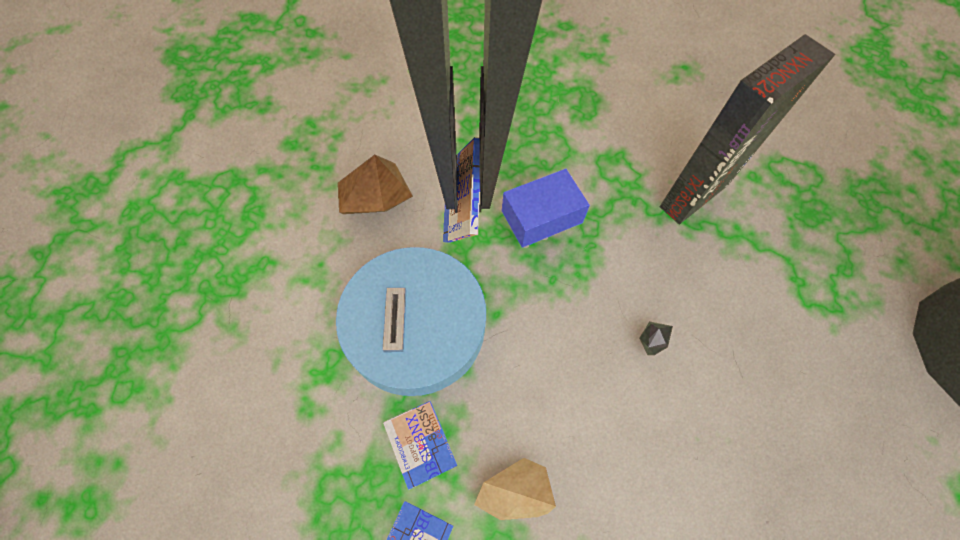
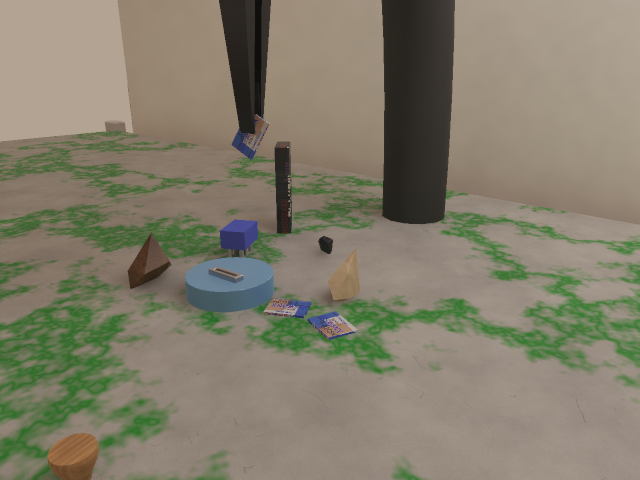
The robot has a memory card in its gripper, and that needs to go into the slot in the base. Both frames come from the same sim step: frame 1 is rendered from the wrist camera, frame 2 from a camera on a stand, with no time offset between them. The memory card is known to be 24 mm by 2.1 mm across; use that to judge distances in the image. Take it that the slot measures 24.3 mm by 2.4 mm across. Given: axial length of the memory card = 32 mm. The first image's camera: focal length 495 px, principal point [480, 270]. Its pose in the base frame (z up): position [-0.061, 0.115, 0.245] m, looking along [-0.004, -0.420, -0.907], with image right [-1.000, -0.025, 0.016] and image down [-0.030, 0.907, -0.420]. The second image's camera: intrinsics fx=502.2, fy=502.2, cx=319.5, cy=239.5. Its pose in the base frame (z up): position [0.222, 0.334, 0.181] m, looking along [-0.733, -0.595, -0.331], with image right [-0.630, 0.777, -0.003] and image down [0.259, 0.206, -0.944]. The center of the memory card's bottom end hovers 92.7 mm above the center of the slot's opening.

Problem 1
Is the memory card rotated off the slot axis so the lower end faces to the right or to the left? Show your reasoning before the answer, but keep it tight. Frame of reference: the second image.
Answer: Lower end at [241, 152]
30 mm back along its center line: [257, 118]
If it were straight, that would be at [239, 113]
The difference has a component of 17.9 px to the right
At about 1.29 px/mm, that's 17.9 / 1.29 = 13.9 mm
Its back end leans asin(13.9 / 30) = 28° that way, so its lower end points to the left
So: Left
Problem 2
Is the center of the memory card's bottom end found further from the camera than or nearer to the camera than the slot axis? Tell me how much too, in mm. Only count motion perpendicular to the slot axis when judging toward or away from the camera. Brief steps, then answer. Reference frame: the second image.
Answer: The second image: lower end at [241, 152], slot at [225, 272]
The first image: lower end at [447, 203], slot at [394, 317]
Let g be the gap along the axis, d the offset away from the second image's camera, and s the offset to the right in the second image
s ≈ 18.5 mm
In the second image it looks 94.3 mm out along the axis: 0.92 g + 0.38 d - 0.01 s = 94.3
In the first image it looks 28.5 mm across the axis (right is positive): 0.92 d + 0.38 s = 28.5
Solving: g = 93.1 mm, d = 23.3 mm
So: Further, 23.3 mm
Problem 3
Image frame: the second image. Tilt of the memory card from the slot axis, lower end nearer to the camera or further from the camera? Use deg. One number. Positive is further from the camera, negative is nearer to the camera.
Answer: 7
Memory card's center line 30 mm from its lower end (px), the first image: [474, 187]
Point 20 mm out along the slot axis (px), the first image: [387, 302]
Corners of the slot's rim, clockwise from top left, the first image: [392, 293], [398, 293], [395, 342], [390, 342]
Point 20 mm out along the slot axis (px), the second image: [224, 248]
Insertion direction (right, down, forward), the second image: [0.00, 0.94, 0.33]
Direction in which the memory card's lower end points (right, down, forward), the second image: [-0.47, 0.82, 0.32]
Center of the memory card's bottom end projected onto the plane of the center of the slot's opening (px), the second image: [247, 260]
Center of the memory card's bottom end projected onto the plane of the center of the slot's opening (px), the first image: [456, 308]
